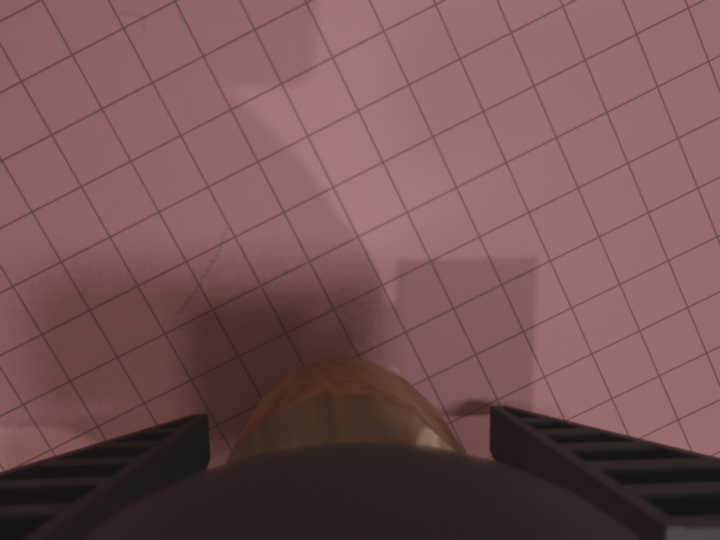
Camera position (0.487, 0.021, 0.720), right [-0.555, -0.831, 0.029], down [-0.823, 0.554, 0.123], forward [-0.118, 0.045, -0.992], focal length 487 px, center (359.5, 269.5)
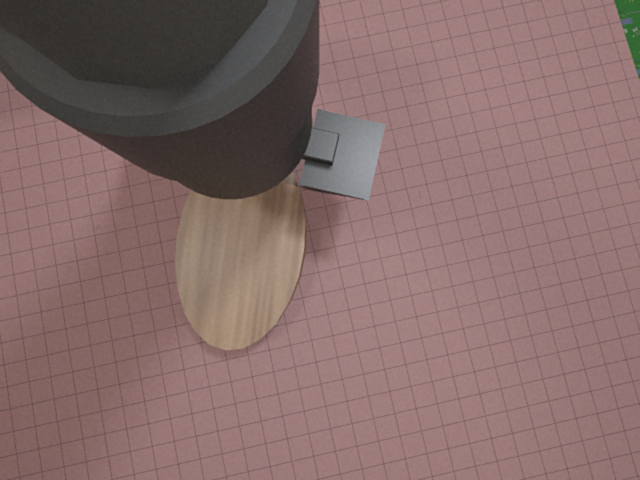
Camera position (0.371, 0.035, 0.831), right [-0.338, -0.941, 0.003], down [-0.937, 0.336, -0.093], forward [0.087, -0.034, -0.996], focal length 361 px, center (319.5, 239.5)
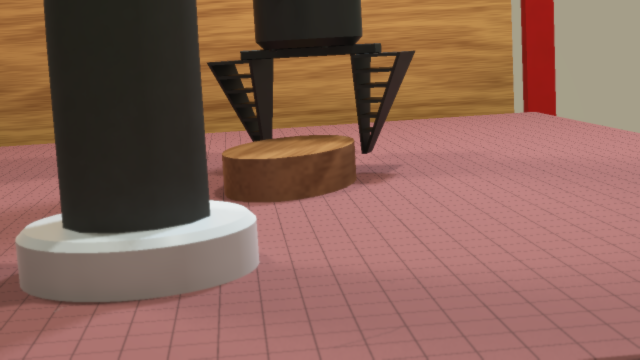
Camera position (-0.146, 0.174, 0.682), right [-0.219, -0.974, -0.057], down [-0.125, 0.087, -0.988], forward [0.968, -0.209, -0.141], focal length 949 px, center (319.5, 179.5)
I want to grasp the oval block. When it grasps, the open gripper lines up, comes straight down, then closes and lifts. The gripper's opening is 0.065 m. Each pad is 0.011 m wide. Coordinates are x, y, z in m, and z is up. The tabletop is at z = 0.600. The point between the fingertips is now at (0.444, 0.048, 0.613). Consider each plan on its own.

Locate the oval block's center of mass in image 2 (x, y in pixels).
(244, 244)

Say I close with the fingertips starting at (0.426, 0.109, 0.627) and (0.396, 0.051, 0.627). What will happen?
The fingers miss it, and close on air.

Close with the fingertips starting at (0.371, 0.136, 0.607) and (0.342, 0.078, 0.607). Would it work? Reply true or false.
false
